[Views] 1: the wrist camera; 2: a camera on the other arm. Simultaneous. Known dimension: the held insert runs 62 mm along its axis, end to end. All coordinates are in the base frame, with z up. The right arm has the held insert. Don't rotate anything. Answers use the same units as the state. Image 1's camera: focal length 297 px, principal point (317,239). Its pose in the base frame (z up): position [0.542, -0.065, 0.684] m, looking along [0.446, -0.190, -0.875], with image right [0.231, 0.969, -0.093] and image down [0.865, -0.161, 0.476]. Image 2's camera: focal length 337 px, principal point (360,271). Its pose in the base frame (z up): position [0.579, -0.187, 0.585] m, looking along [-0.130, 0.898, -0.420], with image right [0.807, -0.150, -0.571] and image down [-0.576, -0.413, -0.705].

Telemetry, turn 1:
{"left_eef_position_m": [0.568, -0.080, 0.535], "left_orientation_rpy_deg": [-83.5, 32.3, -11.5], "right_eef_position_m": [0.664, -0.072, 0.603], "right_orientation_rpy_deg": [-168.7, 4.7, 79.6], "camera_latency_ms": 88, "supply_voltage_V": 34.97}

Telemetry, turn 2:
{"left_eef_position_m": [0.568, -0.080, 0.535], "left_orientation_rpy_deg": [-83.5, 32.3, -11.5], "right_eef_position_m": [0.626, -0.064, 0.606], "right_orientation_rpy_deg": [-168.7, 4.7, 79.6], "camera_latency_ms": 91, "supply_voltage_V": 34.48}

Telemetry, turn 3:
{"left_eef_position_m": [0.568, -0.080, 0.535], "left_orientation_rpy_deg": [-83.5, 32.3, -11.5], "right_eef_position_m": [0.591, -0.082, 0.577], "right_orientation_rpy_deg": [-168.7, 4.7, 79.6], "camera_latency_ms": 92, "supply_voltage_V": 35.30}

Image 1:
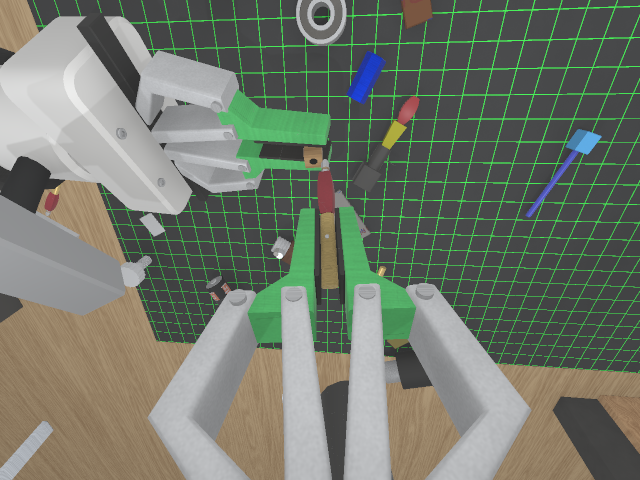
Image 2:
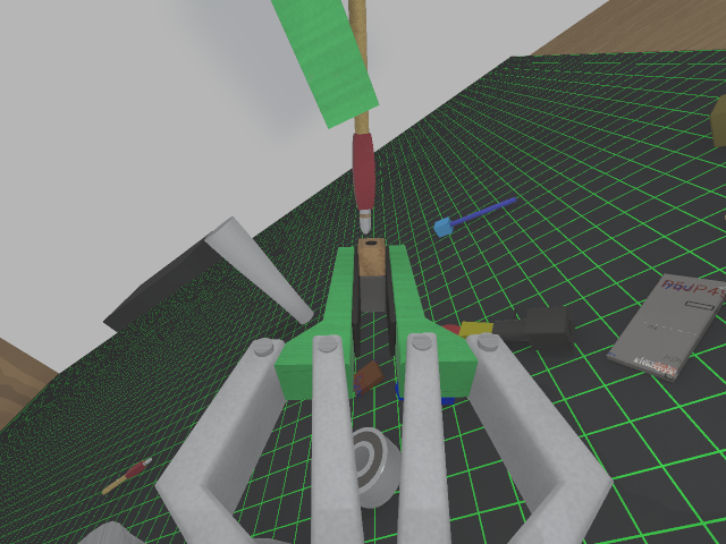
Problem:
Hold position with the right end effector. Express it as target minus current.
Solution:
[0.000, 0.000, 0.000]
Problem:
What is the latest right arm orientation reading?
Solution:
[-168.7, 4.7, 79.6]
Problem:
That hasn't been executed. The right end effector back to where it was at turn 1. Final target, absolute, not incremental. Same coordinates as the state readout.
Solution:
[0.664, -0.072, 0.603]
